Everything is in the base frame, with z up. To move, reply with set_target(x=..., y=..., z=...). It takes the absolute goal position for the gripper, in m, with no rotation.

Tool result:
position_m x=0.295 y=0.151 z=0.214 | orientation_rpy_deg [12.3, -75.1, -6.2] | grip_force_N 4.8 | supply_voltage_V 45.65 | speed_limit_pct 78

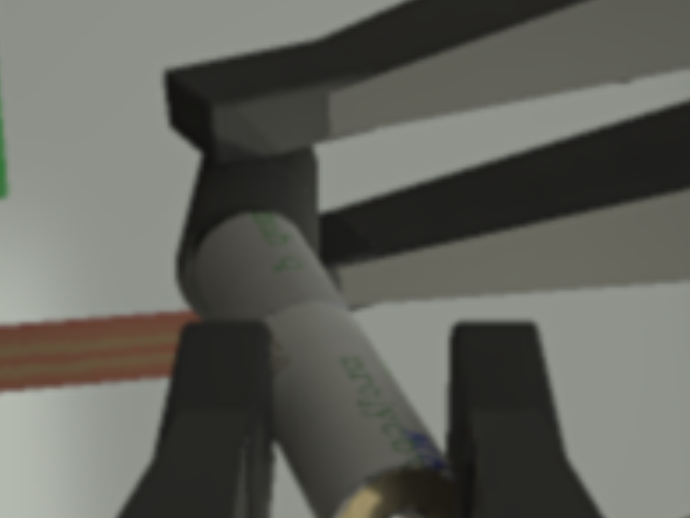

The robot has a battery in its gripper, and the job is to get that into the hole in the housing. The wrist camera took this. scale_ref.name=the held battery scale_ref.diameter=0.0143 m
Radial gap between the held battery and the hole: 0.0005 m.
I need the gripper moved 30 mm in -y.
set_target(x=0.295, y=0.121, z=0.214)
